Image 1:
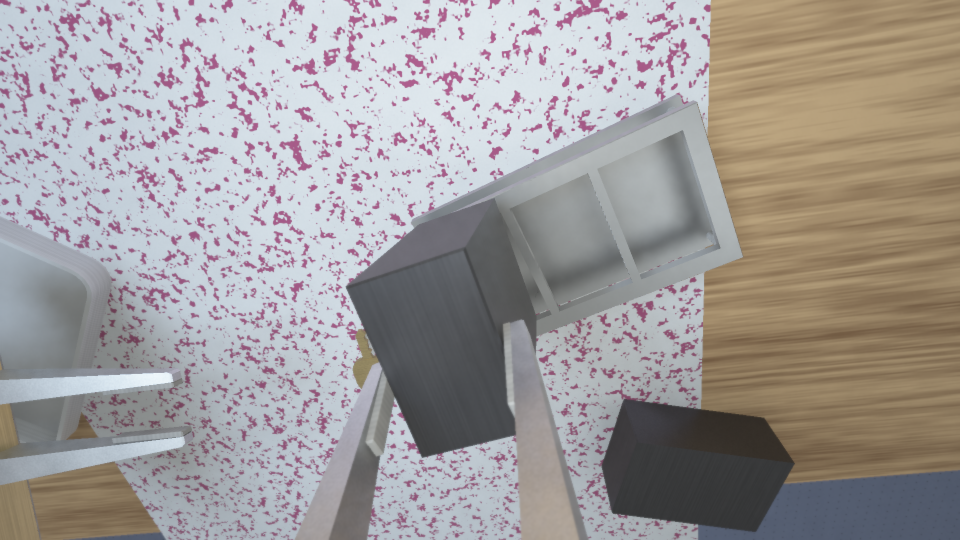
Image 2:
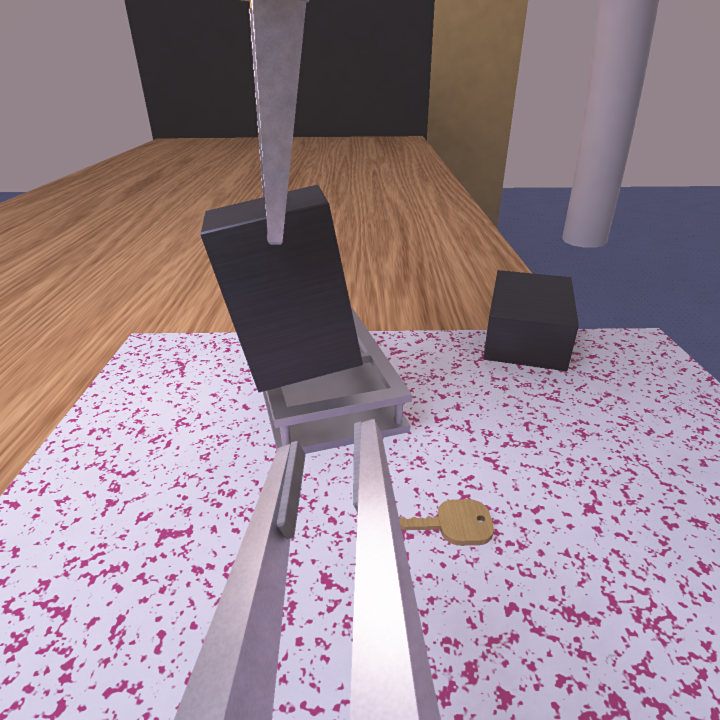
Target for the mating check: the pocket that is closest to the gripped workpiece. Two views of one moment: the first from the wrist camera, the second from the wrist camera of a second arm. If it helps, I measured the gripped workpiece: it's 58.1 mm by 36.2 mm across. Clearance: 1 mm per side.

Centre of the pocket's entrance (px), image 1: (492,280)
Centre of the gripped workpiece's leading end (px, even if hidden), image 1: (478,270)
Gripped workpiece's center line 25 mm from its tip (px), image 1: (471,288)
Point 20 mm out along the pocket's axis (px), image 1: (491,300)
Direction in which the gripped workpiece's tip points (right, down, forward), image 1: [0.12, -0.28, 0.95]
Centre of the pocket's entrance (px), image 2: (331,379)
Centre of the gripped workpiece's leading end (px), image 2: (307,362)
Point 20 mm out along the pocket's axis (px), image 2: (330,349)
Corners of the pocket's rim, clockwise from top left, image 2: (276,370), (370,355), (391,387), (287,406)
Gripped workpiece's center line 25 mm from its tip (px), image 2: (296,324)
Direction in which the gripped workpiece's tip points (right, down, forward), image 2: [0.17, 0.82, 0.55]
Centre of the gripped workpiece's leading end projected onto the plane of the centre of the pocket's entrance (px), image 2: (309,382)
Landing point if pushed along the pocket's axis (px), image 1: (480,257)
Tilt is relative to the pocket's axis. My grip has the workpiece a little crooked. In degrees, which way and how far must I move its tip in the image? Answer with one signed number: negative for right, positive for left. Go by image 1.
4.7°
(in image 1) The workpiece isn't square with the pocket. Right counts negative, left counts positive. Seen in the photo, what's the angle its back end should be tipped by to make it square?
-4.7°
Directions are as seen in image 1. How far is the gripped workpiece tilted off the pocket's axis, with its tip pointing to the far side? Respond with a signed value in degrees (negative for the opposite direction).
8.8
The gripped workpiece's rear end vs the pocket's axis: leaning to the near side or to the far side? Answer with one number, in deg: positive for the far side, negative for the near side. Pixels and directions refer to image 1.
-8.8
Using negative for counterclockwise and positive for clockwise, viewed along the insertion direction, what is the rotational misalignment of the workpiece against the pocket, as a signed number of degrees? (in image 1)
+5.7°
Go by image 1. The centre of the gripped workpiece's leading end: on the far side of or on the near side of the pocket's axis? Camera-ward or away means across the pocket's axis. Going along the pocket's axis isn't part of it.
Near side
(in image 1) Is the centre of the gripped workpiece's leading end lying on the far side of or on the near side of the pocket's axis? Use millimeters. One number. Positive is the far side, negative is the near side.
-11.9
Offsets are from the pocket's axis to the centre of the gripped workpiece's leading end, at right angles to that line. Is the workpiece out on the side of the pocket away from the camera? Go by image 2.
No
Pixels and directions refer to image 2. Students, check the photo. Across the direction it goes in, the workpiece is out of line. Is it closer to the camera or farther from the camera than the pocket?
Closer
